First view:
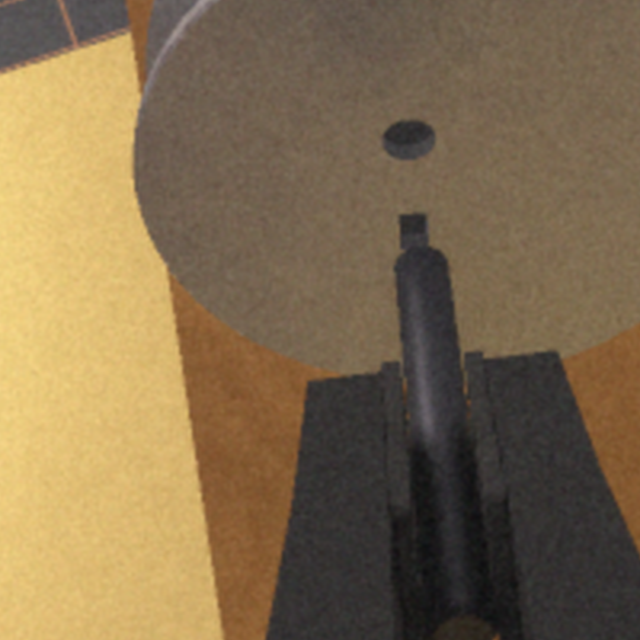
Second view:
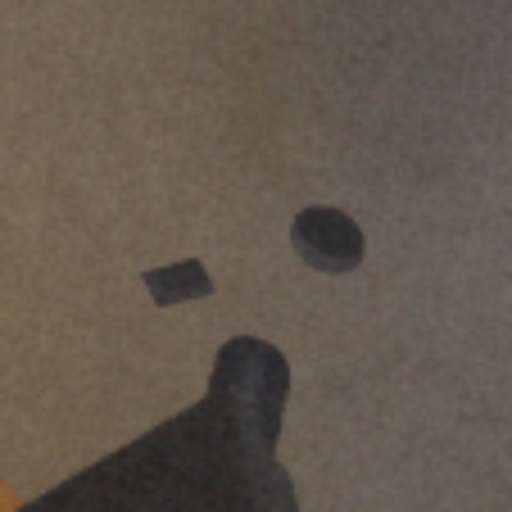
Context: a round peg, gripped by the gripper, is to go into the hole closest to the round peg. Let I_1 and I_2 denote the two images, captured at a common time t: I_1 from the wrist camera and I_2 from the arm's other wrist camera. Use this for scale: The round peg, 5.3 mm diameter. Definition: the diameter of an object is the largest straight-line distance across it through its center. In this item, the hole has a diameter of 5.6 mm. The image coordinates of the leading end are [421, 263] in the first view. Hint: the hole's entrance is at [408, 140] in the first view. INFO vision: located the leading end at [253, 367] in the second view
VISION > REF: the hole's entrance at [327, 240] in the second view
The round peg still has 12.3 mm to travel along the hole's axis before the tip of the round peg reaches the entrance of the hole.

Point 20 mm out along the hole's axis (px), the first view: [427, 314]
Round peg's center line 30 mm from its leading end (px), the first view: [457, 587]
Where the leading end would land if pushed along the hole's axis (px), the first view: [410, 161]
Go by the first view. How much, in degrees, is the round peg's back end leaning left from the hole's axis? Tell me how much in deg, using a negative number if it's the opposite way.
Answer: 0
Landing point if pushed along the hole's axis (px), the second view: [292, 250]
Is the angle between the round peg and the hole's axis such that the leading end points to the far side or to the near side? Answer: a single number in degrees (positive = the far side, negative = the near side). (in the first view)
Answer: 4
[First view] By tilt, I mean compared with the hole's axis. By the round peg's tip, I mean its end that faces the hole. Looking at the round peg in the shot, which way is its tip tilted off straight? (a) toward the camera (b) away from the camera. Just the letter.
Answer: b
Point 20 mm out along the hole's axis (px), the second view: [265, 441]
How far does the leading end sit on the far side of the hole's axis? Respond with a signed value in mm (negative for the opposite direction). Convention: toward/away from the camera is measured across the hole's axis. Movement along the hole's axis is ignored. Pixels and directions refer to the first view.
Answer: 3
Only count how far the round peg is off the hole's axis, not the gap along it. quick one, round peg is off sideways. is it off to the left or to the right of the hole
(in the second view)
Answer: to the left
